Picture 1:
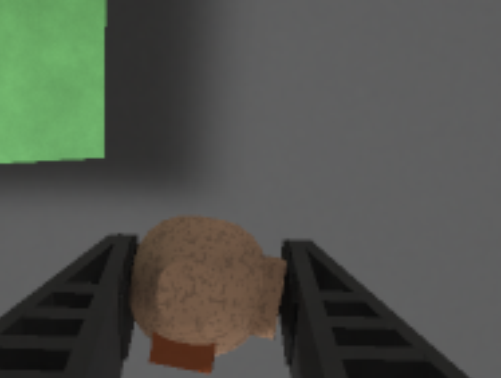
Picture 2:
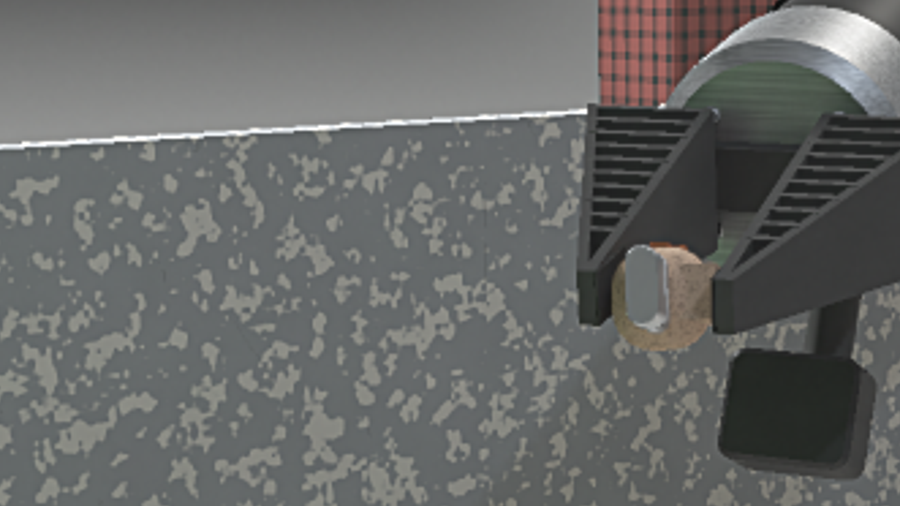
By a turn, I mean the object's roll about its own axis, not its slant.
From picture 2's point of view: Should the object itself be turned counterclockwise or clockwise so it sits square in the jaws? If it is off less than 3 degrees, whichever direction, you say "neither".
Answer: clockwise
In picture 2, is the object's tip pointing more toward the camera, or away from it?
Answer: toward
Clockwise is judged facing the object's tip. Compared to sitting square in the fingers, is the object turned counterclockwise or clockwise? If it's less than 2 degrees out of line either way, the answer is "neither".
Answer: counterclockwise
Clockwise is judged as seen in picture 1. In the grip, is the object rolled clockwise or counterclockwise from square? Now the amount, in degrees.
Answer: 7 degrees clockwise
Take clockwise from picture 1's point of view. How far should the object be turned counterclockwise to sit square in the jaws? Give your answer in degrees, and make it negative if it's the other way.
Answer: 7
